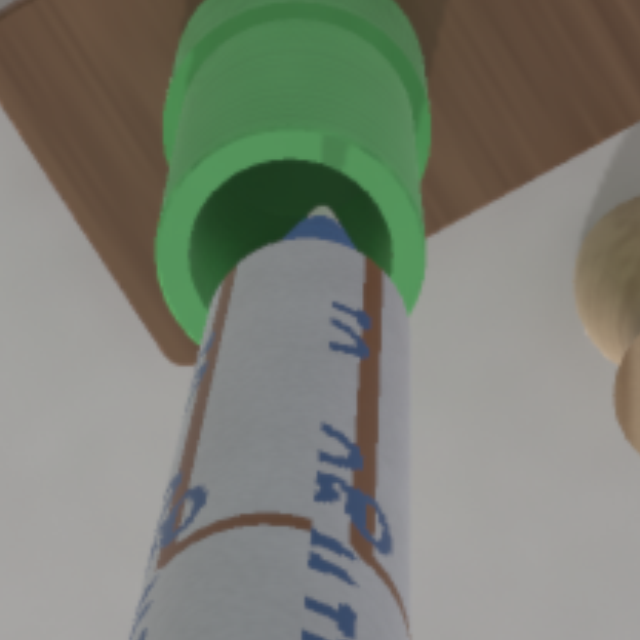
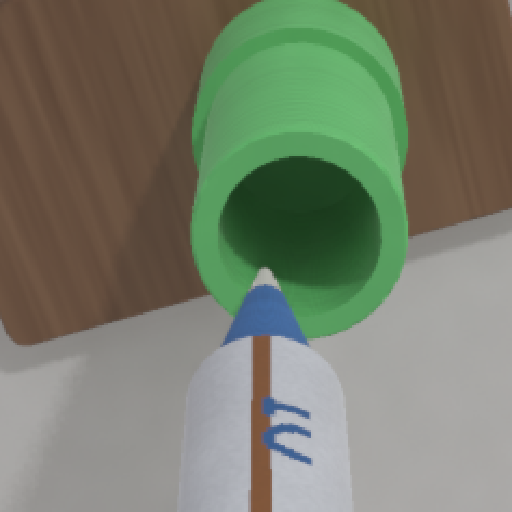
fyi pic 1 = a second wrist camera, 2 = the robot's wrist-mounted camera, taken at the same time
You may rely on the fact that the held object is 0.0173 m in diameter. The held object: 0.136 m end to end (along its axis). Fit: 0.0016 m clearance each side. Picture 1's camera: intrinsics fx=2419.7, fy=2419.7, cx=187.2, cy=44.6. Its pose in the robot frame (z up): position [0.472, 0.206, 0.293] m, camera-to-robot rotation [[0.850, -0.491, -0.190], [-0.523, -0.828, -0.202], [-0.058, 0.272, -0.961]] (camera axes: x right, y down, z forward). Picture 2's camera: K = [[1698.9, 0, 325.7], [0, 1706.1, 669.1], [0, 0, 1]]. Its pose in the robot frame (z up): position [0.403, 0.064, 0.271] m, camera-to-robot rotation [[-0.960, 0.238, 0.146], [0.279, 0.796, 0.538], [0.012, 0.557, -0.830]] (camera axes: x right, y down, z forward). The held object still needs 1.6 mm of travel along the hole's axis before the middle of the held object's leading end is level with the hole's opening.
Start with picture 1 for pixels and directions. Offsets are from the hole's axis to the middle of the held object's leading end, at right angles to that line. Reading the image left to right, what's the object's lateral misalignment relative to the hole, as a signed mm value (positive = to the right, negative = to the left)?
+3.1 mm
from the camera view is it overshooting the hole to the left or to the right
to the right
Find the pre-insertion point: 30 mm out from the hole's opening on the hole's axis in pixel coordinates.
(284, 377)
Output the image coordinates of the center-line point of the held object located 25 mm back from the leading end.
(312, 297)
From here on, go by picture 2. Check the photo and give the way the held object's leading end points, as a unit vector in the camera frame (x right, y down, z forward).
[-0.03, -0.60, 0.80]
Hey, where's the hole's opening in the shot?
(299, 238)
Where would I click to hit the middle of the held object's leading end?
(265, 274)
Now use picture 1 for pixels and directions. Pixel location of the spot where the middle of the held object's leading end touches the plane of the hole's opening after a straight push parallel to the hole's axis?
(322, 208)
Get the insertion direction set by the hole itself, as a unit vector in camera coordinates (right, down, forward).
[0.06, -0.27, 0.96]
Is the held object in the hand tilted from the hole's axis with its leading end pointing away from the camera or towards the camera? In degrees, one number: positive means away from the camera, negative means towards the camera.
3
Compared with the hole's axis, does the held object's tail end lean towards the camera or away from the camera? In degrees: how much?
3 degrees towards
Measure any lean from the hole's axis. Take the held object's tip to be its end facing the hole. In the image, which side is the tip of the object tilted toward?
Right
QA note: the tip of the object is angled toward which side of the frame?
Right
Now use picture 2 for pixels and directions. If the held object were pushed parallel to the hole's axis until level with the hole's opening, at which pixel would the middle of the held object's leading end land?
(265, 270)
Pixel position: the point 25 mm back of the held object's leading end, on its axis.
(265, 366)
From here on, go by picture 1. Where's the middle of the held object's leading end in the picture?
(322, 214)
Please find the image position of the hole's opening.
(290, 256)
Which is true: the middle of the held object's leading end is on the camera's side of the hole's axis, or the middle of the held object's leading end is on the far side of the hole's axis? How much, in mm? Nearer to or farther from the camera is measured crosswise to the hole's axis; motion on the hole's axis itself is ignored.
5.1 mm to the camera's side
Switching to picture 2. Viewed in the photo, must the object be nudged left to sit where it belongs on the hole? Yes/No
No
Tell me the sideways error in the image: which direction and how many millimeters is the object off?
Left, 4.2 mm
